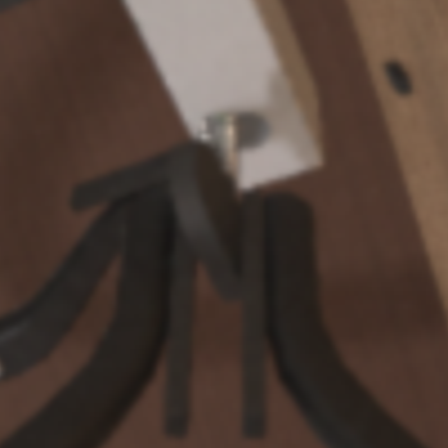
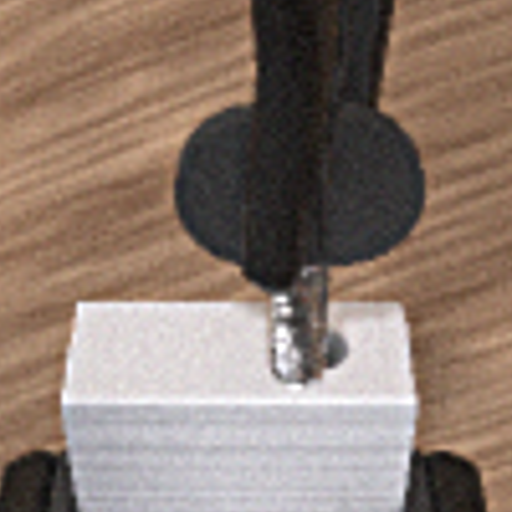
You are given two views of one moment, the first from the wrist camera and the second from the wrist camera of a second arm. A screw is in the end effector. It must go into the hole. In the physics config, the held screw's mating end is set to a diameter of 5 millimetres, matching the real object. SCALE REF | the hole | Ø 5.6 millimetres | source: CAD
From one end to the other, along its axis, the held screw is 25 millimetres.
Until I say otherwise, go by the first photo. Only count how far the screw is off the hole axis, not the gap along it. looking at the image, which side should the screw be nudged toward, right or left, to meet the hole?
right
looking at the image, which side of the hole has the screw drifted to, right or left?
left
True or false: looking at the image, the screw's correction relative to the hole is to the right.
True
